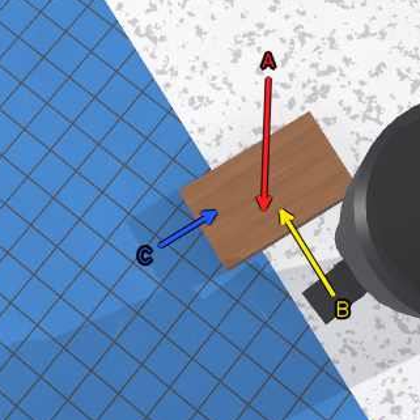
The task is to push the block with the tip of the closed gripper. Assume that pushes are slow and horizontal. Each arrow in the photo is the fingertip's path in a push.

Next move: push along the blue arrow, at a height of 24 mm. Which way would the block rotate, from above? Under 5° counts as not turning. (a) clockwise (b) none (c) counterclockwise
b
